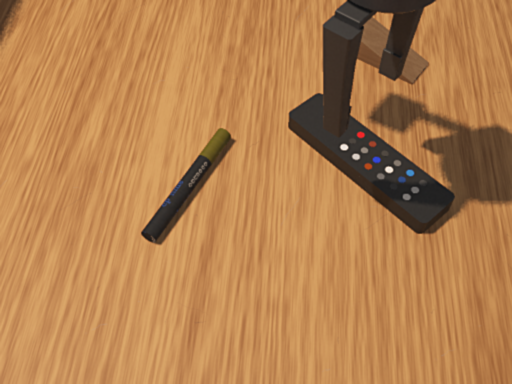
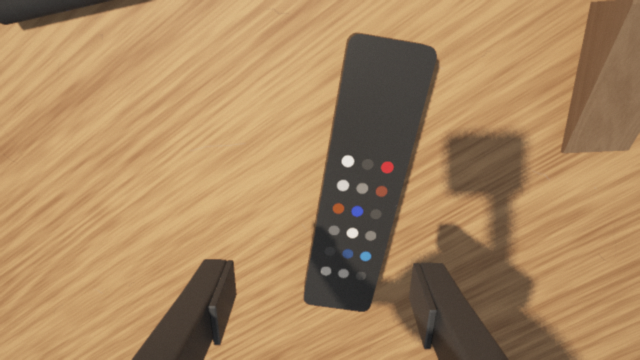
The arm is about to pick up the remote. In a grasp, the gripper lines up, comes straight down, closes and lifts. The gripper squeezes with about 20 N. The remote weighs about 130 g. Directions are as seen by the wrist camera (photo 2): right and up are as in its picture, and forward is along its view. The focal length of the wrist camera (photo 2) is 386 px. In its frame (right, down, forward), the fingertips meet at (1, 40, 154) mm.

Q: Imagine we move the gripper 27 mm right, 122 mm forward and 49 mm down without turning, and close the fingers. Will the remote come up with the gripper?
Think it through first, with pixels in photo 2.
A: Open fingertips: (310, 302) and (408, 304)
Their height above the table: 16 mm
Way in: a finger hits the remote at (309, 296).
Answer: No

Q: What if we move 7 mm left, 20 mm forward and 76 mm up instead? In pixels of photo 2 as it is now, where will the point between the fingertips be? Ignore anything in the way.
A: (306, 99)

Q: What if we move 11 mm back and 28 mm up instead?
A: (323, 210)
